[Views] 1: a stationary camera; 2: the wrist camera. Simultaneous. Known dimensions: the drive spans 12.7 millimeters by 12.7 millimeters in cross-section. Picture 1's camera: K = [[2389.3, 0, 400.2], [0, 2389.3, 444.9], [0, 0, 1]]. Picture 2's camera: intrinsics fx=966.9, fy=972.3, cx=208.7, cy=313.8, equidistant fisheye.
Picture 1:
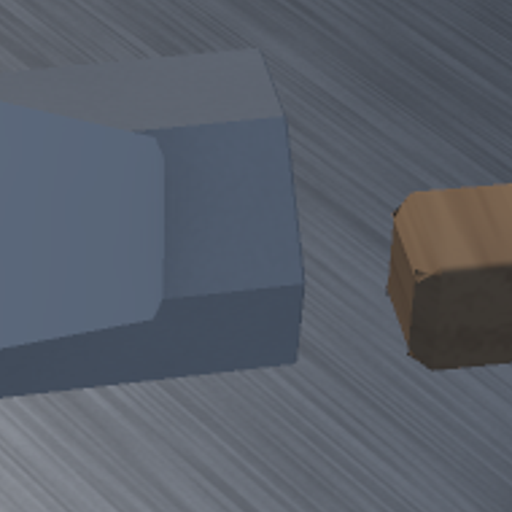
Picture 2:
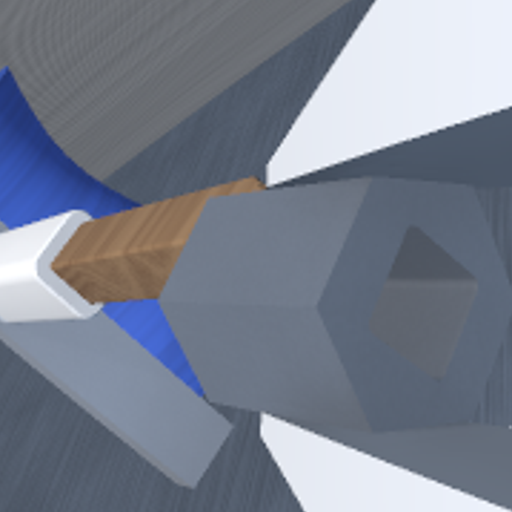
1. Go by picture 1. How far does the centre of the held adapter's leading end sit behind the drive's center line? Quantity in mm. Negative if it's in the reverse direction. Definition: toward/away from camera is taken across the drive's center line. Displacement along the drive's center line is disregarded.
+10
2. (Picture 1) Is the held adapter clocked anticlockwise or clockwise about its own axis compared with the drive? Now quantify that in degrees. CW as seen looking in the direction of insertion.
Anticlockwise, 10°
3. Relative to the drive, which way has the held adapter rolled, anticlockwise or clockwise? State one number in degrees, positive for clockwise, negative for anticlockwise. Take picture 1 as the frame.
-10
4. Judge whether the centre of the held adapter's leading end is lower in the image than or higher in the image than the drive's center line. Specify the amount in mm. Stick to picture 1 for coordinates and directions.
Higher, 8 mm
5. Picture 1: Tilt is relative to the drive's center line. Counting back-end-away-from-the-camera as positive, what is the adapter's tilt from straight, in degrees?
3 degrees
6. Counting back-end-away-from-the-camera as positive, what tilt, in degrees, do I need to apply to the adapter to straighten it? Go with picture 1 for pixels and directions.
-3 degrees
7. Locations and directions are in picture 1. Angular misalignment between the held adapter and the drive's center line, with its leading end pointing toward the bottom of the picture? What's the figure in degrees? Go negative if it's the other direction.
-1
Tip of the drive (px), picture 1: [400, 283]
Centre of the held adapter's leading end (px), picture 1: [279, 206]
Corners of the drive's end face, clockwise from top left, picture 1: [392, 206], [417, 275], [409, 361], [384, 291]
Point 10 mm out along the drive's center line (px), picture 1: [297, 293]
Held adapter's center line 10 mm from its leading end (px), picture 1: [178, 217]
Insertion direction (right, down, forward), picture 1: [0.97, -0.11, 0.22]
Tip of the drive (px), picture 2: [267, 231]
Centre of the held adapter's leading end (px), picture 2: [255, 299]
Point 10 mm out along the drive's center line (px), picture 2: [307, 224]
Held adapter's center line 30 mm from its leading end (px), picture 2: [408, 303]
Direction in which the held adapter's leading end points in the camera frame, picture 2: [-0.53, -0.03, 0.85]
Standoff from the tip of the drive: 9 mm
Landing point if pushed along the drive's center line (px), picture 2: [221, 301]
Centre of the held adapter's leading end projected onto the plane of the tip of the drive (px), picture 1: [369, 198]
